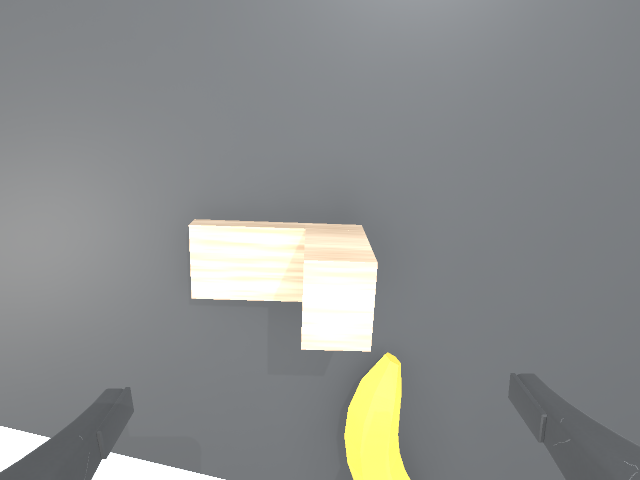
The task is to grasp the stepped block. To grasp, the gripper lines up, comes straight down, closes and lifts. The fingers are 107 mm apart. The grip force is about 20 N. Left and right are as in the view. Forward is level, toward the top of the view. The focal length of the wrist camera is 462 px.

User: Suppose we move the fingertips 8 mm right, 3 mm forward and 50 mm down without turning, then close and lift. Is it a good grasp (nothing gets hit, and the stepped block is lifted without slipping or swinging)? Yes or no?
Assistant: No

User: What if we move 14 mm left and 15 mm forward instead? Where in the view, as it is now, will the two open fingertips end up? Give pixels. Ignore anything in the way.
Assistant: [75, 352] and [464, 339]

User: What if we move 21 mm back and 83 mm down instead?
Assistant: [203, 330] and [431, 322]

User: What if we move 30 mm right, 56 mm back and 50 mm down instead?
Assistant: [262, 441] and [514, 432]

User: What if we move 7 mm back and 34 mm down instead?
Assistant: [169, 357] and [468, 347]

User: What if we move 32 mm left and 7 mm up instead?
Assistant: [4, 414] and [401, 400]

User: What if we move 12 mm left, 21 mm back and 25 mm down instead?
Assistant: [130, 408] and [437, 397]
